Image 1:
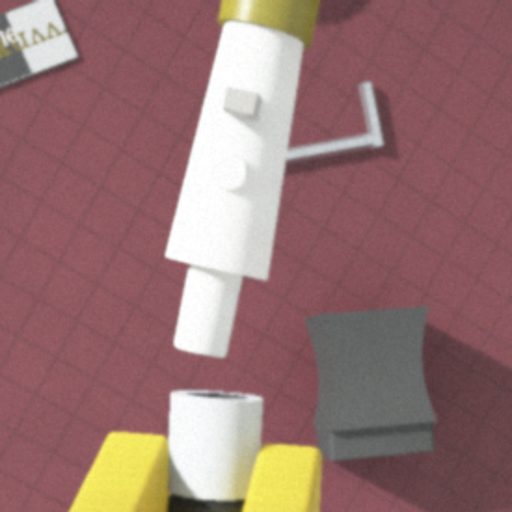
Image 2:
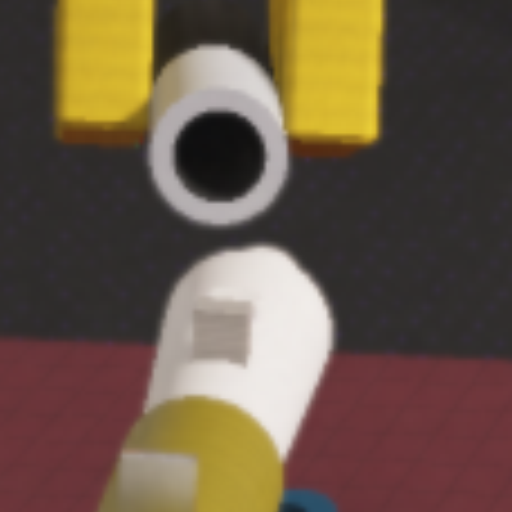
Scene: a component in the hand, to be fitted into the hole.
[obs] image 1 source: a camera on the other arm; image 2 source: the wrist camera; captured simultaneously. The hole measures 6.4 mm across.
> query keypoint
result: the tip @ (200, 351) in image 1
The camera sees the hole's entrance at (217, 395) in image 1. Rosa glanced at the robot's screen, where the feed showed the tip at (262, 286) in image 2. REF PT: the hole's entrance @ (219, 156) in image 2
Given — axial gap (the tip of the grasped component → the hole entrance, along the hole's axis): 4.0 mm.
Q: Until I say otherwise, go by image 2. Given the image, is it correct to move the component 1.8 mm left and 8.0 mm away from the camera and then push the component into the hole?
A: No. That move goes the wrong way. Tilt the component's tail end 8.9 degrees right, pivoting on its tip. Shift the component 1.8 mm left and 8.0 mm toward the camera. Then push it straight in.
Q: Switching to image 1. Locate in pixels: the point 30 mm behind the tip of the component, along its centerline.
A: (258, 65)
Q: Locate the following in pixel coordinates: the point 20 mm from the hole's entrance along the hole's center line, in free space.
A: (227, 194)
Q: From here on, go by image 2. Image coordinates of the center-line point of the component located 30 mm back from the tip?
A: (208, 453)
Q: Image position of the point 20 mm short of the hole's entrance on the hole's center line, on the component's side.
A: (231, 255)
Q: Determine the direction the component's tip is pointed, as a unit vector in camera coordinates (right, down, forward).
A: [0.06, -0.54, 0.84]
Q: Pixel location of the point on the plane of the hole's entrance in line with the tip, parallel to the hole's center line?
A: (259, 266)
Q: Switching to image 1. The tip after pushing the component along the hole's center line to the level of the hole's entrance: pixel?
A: (198, 388)
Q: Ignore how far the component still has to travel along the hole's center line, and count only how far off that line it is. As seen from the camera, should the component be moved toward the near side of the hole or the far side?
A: near
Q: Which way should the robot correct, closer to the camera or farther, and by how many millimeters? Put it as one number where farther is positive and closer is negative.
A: -7.9 mm
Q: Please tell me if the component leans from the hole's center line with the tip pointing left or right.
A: left
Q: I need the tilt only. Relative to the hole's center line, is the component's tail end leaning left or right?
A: right
